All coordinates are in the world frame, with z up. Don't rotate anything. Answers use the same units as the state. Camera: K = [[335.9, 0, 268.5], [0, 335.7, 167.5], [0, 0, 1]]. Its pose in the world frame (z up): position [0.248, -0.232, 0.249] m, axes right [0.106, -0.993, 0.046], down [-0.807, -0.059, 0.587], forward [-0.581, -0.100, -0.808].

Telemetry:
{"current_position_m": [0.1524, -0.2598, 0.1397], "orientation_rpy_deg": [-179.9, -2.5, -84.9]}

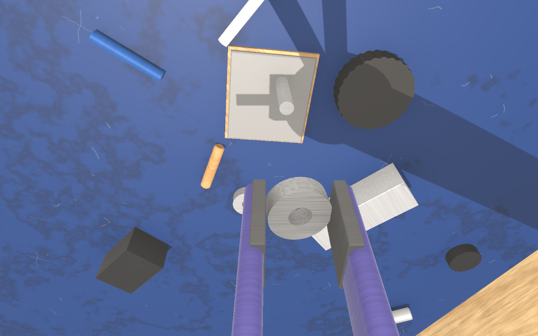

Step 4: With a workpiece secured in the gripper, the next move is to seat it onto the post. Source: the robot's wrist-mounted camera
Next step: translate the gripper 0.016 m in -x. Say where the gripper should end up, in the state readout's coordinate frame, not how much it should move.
[0.1364, -0.2598, 0.1397]
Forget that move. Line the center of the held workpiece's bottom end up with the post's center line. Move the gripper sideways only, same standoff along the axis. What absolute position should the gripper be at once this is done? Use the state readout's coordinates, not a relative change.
[0.1555, -0.2632, 0.1397]
